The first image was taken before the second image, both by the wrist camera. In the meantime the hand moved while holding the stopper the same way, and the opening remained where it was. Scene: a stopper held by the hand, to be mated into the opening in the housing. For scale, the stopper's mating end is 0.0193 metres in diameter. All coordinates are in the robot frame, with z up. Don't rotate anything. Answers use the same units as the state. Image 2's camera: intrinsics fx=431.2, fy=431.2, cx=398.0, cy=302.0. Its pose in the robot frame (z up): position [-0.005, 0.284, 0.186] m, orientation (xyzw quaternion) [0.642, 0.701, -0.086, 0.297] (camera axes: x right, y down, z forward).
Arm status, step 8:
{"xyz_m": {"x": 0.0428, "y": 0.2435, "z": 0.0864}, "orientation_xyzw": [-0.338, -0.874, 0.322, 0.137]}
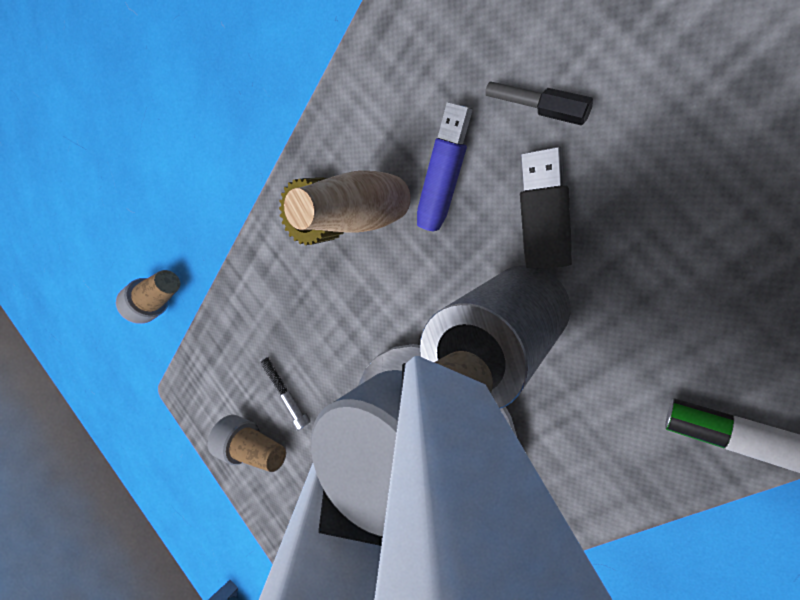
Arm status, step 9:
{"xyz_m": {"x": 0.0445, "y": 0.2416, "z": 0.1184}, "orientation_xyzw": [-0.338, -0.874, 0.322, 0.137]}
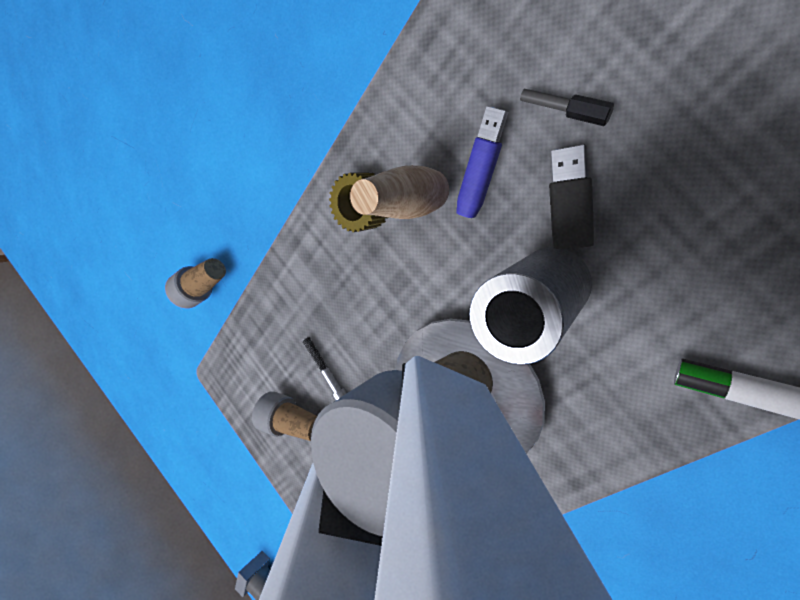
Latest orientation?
[-0.338, -0.874, 0.322, 0.137]
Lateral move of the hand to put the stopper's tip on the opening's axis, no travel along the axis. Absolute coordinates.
{"x": 0.0393, "y": 0.2425, "z": 0.1184}
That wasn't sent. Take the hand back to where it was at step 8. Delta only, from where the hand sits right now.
{"x": -0.0017, "y": 0.0019, "z": -0.0320}
